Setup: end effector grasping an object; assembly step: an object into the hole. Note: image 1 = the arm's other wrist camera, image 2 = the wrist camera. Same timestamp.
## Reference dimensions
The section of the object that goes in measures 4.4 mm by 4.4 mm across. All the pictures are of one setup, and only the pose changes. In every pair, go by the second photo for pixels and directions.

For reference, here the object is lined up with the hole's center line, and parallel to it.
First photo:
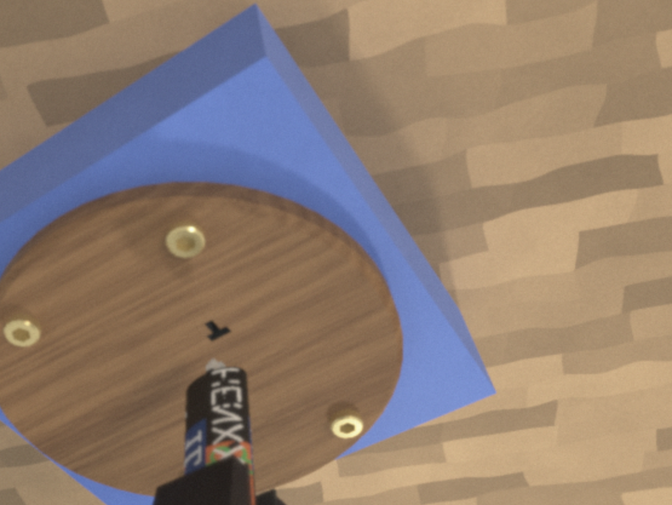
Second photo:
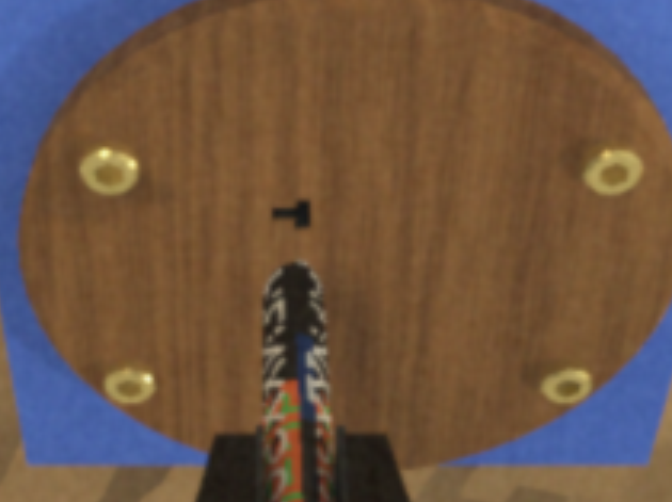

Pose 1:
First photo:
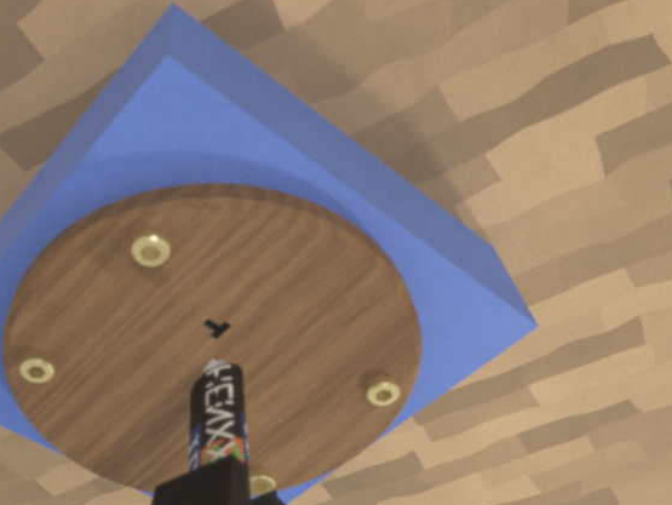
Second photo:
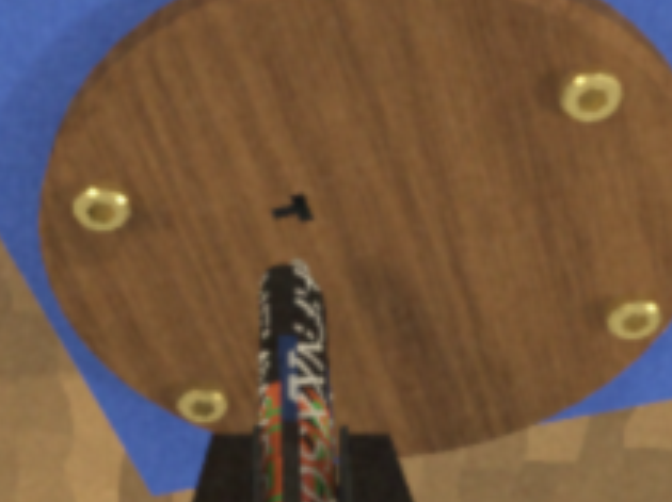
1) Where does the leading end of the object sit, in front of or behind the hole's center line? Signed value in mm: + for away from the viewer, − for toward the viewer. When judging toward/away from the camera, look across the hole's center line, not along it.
0.0

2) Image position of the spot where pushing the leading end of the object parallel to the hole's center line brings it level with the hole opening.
x=290, y=210

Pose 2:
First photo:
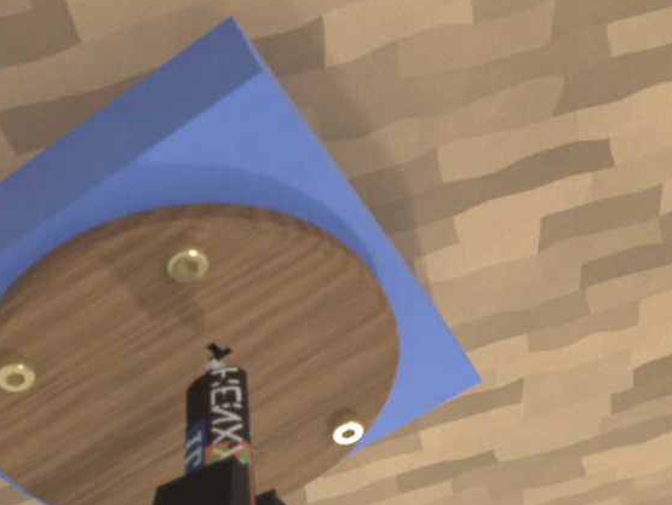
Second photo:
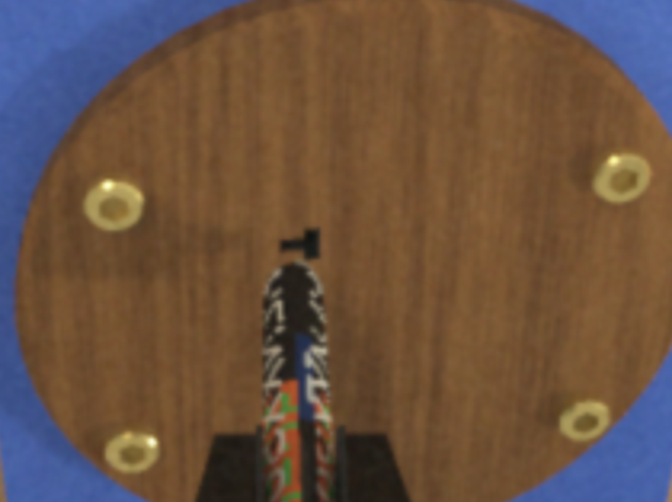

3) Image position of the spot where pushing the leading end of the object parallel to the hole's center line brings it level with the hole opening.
x=289, y=245

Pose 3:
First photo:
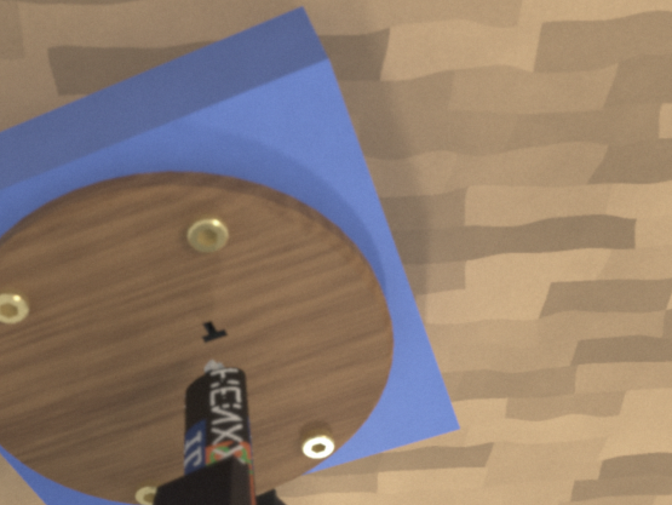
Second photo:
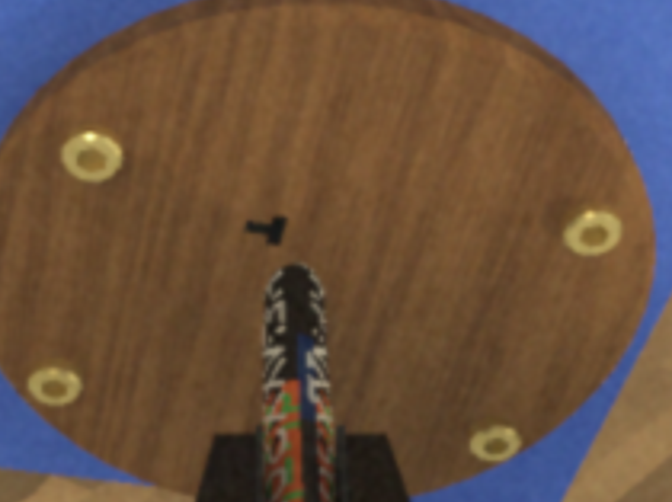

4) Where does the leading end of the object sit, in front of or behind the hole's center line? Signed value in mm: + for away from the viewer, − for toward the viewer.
+1.9

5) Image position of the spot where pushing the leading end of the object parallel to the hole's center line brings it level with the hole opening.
x=291, y=240
